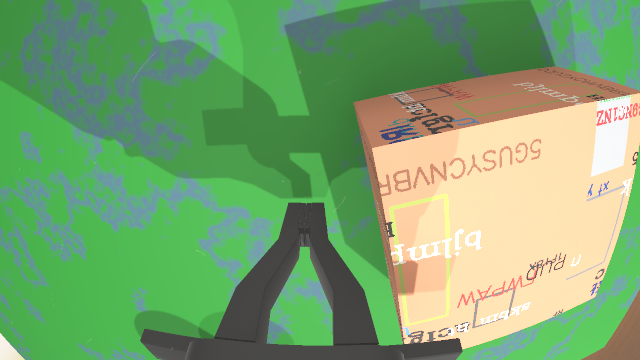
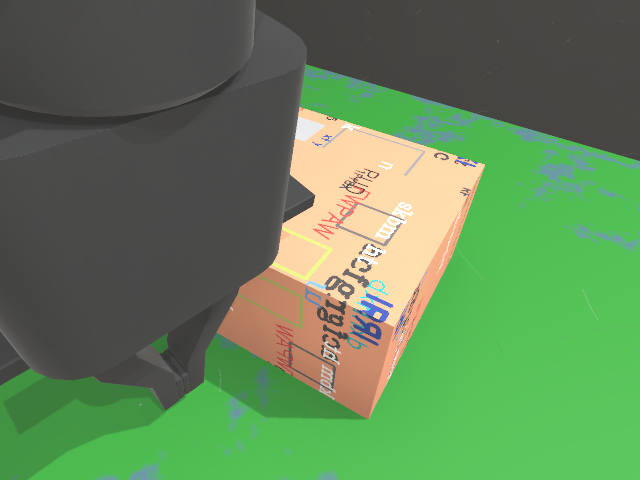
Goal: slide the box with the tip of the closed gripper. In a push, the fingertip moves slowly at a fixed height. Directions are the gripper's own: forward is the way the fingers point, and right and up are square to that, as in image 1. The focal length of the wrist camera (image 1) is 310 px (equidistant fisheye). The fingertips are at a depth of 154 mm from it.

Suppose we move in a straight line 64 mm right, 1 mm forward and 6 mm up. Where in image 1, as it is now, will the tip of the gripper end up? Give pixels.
(433, 201)

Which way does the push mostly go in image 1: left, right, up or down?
right

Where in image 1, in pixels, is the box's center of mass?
(500, 211)

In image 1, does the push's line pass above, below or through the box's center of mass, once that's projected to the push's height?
Through it

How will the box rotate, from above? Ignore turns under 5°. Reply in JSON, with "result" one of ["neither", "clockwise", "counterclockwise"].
{"result": "neither"}

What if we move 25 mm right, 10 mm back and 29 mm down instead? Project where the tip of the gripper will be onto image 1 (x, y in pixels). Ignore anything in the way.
(355, 265)

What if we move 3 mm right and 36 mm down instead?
(314, 259)

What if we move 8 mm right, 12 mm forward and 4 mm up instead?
(322, 191)

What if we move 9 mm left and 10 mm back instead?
(287, 226)
